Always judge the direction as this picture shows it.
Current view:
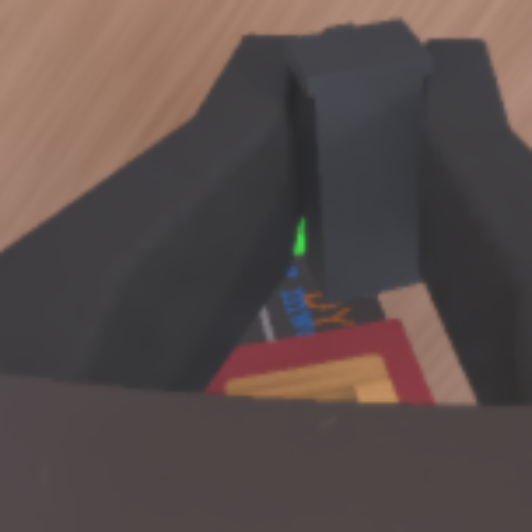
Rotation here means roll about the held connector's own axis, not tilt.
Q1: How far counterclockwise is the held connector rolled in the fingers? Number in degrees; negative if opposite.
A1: 24
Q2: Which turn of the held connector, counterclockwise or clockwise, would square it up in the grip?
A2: Clockwise
